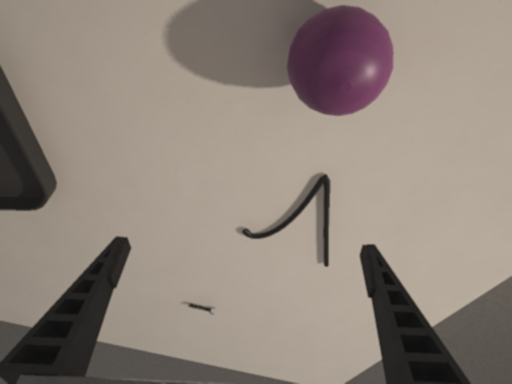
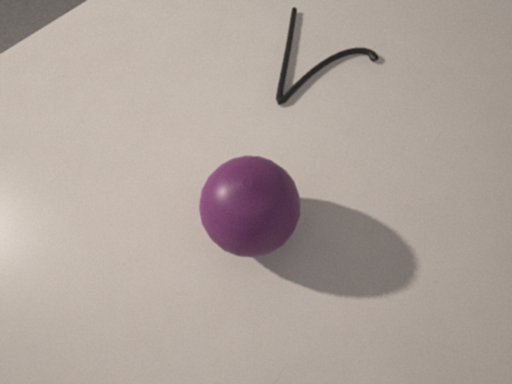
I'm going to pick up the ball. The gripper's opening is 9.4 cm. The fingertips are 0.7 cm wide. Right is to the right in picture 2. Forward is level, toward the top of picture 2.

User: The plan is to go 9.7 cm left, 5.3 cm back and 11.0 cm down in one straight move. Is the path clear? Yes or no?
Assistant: Yes
